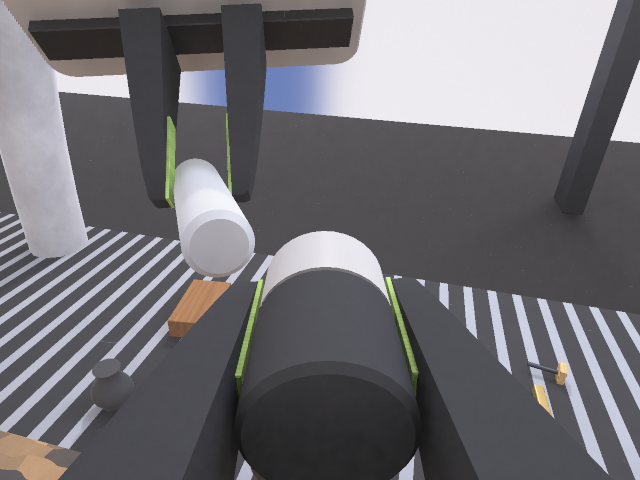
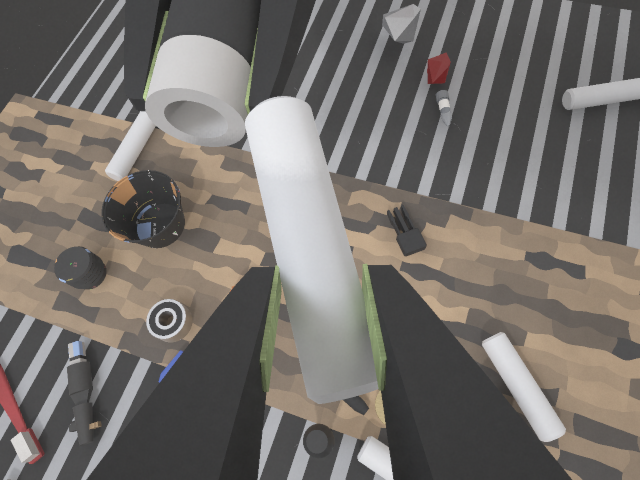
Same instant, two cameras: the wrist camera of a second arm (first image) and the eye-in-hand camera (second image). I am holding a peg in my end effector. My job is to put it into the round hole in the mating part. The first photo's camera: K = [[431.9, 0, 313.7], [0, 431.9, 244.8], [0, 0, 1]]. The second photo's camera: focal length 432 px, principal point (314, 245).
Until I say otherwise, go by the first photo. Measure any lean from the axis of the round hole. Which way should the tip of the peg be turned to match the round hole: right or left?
Left
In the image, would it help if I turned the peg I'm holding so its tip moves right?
No
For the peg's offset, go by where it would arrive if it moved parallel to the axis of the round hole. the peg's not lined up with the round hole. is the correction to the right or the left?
to the right
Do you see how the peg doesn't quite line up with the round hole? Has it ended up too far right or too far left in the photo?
It's ended up too far left.
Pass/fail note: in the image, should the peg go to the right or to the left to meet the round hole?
To the right
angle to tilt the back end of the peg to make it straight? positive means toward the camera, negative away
+7.9°
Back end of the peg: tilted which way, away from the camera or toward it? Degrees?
Away from the camera, 7.9°
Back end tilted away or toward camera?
away
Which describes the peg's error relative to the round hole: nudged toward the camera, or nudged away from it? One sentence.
It's nudged toward the camera.
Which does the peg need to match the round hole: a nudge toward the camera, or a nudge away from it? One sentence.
It needs a nudge away from the camera.
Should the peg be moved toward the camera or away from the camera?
away from the camera
